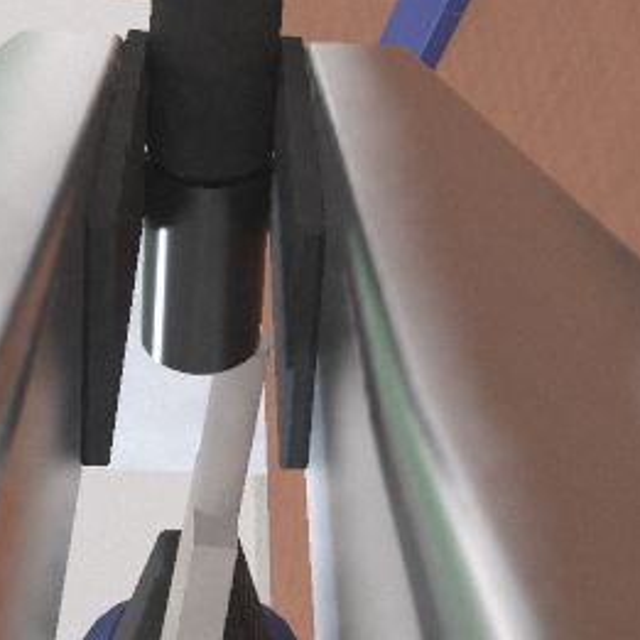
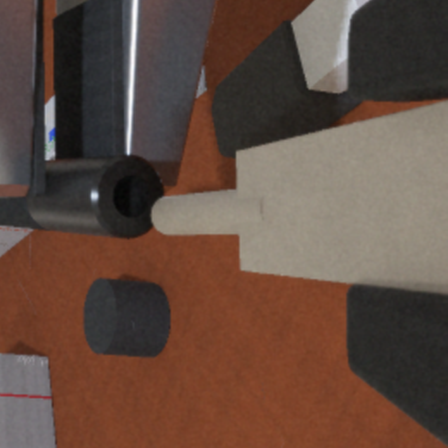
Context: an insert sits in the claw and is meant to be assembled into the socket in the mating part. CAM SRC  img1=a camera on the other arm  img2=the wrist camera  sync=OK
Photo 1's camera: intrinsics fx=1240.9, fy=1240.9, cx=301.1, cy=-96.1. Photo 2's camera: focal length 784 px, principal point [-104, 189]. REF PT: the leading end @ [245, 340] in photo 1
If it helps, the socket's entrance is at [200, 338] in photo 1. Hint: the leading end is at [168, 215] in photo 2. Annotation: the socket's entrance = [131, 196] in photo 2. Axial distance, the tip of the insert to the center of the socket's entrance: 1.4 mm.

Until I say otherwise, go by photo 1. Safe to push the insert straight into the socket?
Not yet. Tilt the insert's back end 6 degrees to the right and 4 degrees further from the camera, pivoting on its leading end. Shift the insert 3.0 mm to the left and 1.8 mm nearer to the camera. Then guide it straight in.
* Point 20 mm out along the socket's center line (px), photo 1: [189, 571]
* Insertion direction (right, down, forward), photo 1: [0.07, -0.95, -0.31]
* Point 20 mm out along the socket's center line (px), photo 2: [296, 199]
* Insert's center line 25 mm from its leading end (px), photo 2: [379, 203]
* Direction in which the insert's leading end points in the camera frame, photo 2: [-0.19, 0.06, 0.98]
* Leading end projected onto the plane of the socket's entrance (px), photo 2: [158, 215]
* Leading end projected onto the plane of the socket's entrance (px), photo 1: [246, 323]
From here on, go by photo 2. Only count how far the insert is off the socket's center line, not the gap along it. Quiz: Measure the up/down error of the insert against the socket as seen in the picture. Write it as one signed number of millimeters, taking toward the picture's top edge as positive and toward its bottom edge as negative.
-1.7 mm
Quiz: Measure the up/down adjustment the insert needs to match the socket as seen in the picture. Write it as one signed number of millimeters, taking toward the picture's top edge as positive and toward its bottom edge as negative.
+1.7 mm
